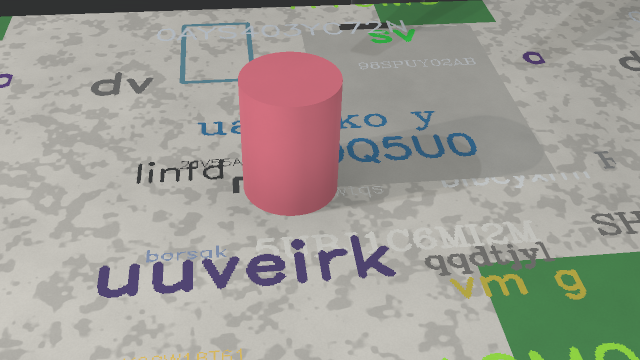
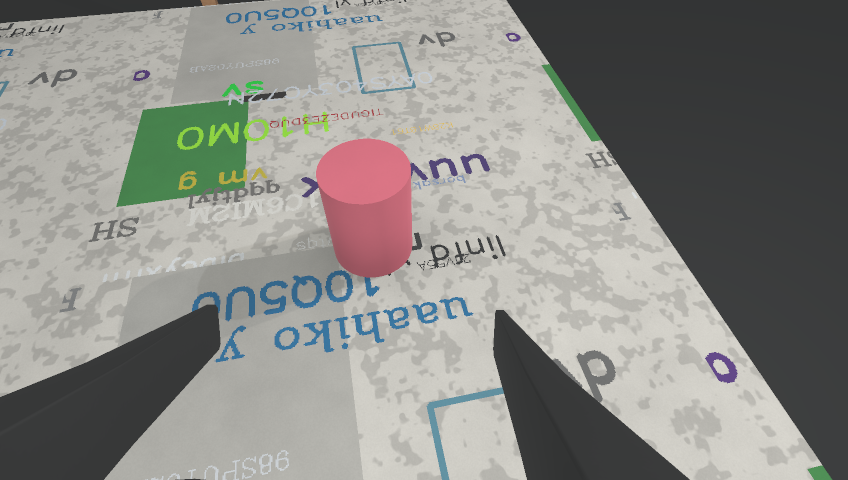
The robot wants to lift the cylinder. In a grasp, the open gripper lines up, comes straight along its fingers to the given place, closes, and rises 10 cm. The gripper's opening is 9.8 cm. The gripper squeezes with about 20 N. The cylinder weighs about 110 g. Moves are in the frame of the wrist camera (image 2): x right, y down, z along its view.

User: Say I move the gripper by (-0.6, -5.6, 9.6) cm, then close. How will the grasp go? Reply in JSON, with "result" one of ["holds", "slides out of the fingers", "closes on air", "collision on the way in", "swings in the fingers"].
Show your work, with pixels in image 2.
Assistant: Open fingertips: (284, 196) and (456, 199)
Their height above the table: 3.7 cm
Way in: clear.
The fingers overlap it by 4.0 cm from their tips.
Width at the pads: 4.7 cm
Once gripped, the pads press on it head-on.
Weight: about 110 g
Center of mass: (369, 210)
The pads can hold that.
Answer: {"result": "holds"}
